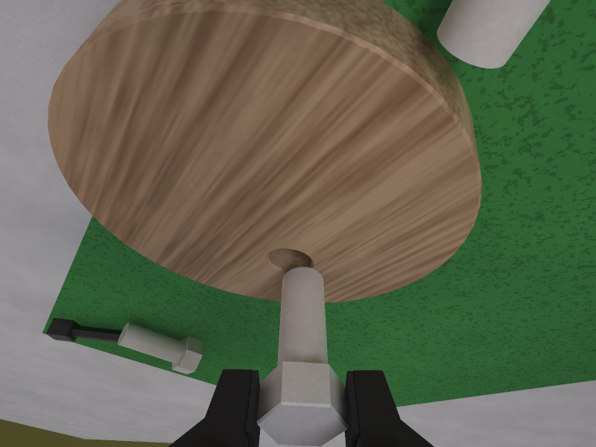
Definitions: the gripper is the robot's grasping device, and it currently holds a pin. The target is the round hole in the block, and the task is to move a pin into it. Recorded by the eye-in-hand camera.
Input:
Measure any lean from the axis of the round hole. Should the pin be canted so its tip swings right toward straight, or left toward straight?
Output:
Right
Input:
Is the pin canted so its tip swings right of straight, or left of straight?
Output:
Left
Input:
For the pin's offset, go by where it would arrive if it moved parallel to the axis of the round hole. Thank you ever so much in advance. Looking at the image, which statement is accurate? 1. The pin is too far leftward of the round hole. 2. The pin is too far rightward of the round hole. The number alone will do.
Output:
2
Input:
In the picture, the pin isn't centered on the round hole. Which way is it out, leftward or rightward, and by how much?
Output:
Rightward, 5.2 mm
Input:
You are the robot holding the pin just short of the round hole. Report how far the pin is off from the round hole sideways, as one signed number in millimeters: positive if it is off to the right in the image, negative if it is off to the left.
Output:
+5.2 mm
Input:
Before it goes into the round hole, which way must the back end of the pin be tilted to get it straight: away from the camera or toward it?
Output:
The back end must be tilted 18.2° away from the camera.
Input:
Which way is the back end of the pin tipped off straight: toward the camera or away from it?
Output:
The back end is tipped toward the camera.
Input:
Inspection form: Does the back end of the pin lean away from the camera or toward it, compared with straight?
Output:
The back end leans 18.2° toward the camera.
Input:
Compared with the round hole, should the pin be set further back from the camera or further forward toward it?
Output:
Further forward
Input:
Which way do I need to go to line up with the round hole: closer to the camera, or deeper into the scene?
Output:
Closer to the camera.
